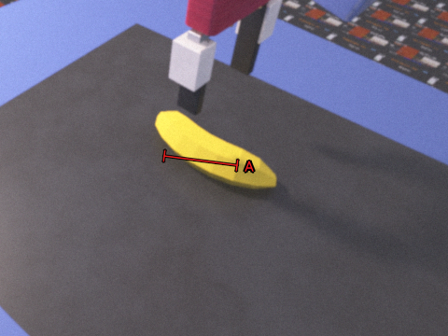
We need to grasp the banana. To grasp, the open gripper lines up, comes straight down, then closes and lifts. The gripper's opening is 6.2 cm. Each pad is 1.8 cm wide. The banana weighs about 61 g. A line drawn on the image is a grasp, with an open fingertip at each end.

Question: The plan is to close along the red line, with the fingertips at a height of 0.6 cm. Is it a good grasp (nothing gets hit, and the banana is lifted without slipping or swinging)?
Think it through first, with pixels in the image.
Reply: Open fingertips: [164, 155] and [237, 165]
Way in: a finger hits the banana at [244, 150].
Answer: No.
